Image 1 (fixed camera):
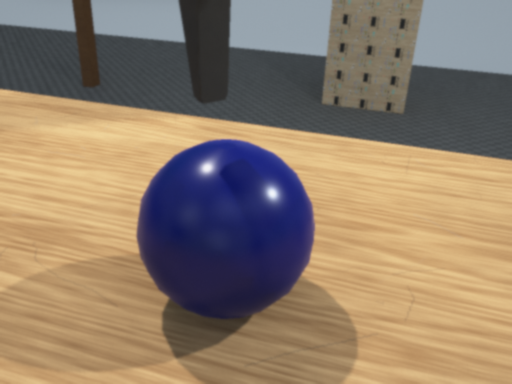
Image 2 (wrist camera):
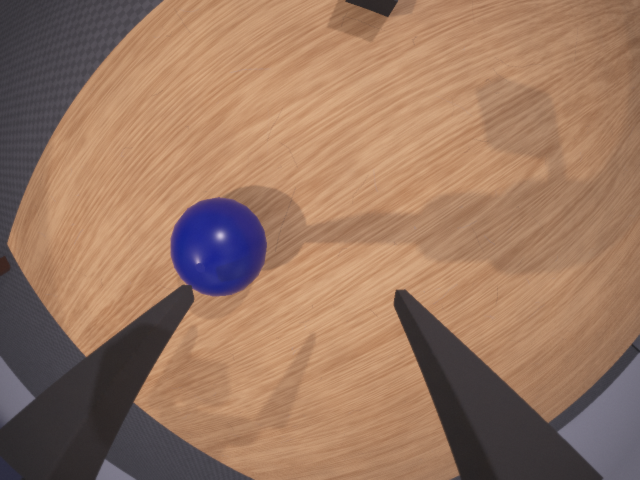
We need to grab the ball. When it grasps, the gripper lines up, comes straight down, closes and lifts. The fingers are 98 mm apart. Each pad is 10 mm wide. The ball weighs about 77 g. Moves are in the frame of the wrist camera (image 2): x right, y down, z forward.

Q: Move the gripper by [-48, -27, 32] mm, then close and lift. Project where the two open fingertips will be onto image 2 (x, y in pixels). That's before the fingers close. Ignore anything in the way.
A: [149, 237] and [297, 239]

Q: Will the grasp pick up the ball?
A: Yes
